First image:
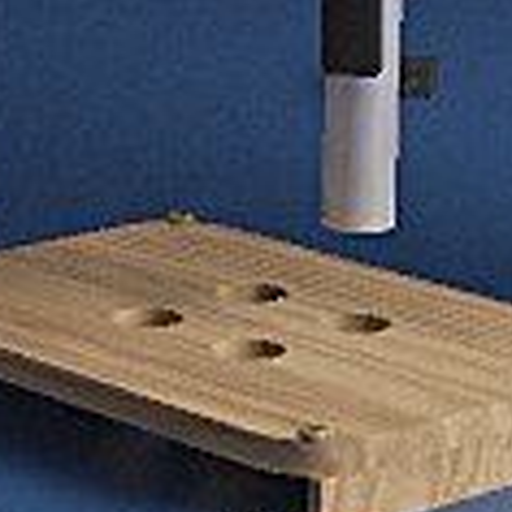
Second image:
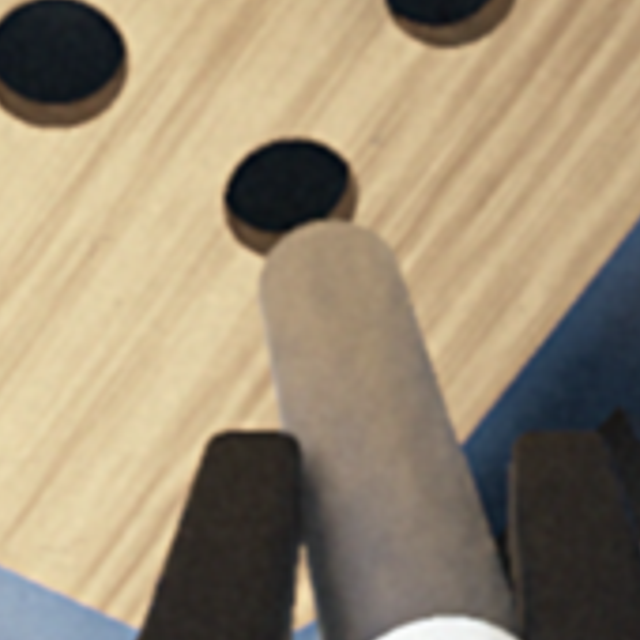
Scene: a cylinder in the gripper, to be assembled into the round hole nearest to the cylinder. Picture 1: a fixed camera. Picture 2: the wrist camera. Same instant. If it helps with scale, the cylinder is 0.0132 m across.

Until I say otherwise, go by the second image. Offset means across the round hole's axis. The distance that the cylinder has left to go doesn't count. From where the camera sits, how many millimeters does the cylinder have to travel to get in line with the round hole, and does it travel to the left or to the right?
1 mm, to the left
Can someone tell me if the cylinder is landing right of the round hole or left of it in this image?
It's landing right of it.
